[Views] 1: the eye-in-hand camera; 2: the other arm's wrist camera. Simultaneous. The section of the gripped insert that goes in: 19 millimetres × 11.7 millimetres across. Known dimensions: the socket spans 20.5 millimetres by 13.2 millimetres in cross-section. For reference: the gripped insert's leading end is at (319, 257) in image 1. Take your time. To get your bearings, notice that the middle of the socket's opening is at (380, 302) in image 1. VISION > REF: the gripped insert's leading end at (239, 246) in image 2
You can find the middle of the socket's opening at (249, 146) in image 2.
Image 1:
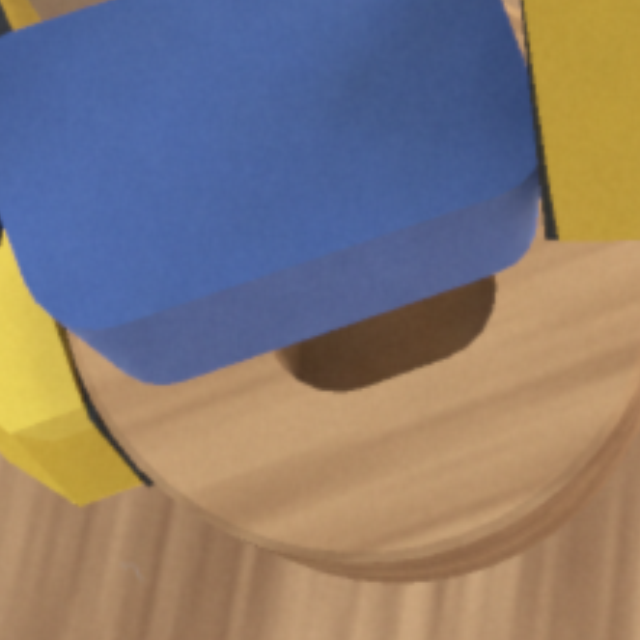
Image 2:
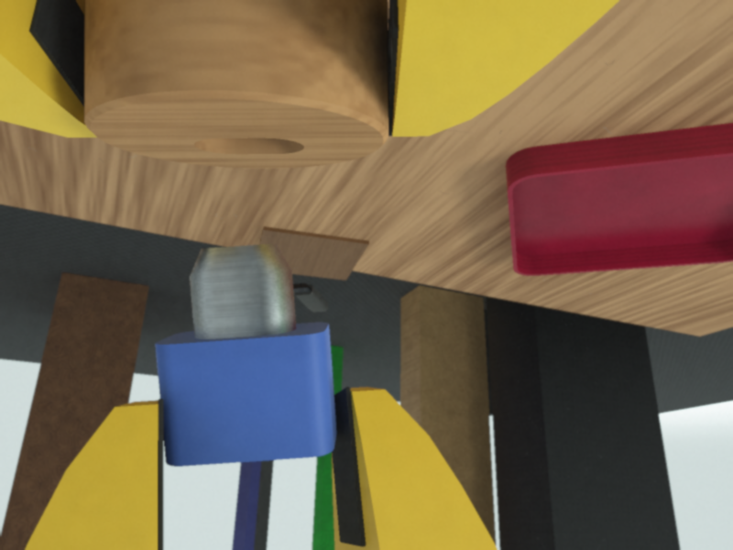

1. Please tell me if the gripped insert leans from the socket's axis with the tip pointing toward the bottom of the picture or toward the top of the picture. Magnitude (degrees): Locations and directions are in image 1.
up, 2°
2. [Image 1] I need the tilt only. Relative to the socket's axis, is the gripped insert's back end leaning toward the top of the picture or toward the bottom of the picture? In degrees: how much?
down, 2°
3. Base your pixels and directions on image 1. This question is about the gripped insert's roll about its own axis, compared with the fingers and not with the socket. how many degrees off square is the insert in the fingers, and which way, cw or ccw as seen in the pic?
19° ccw
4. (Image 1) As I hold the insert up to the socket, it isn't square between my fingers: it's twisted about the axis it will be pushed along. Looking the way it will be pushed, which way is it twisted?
Counterclockwise
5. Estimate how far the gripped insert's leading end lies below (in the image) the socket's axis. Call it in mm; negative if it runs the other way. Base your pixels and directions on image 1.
0.7
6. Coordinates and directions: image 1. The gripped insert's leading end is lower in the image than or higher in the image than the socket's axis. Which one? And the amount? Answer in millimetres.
lower, 0.7 mm
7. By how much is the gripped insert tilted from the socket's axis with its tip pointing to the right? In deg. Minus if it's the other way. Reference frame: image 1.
-5
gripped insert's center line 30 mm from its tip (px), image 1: (274, 152)
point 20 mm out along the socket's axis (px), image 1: (341, 244)
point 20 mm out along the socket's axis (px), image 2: (249, 252)
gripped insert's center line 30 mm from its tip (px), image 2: (251, 403)
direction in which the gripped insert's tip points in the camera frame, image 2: [-0.07, -1.00, -0.05]
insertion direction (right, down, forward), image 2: [0.00, -1.00, 0.01]
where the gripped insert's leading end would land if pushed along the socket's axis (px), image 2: (239, 146)
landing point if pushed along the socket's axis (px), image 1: (358, 310)
